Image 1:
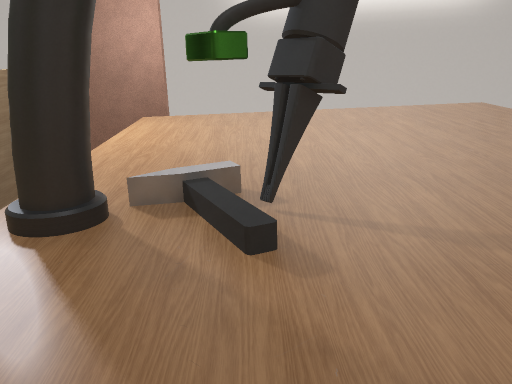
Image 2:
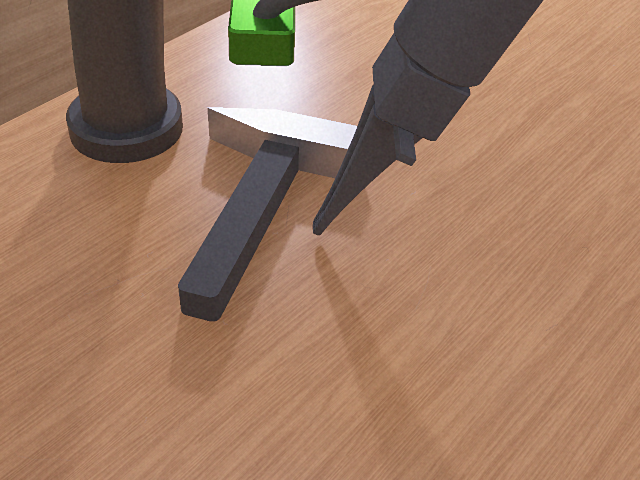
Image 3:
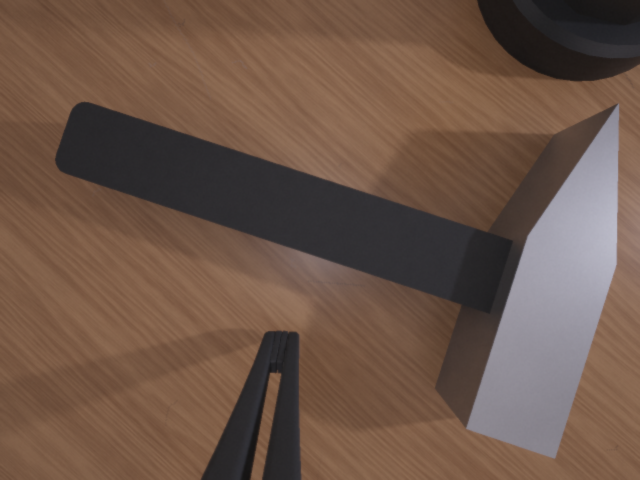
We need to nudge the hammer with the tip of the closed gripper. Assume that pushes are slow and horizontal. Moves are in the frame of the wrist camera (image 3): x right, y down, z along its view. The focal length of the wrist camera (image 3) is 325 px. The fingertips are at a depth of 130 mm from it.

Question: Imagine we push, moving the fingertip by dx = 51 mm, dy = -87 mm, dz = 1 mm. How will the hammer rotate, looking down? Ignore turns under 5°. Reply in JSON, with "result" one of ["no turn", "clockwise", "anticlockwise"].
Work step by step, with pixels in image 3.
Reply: The push goes from (282, 335) to (409, 120).
In image 3, it goes mostly up.
The center of mass is at (504, 290). Projected to the push's height, it's at (494, 287).
The push's line passes left of the center of mass.
Pushing up, left of the center of mass, turns it clockwise.
Answer: {"result": "clockwise"}
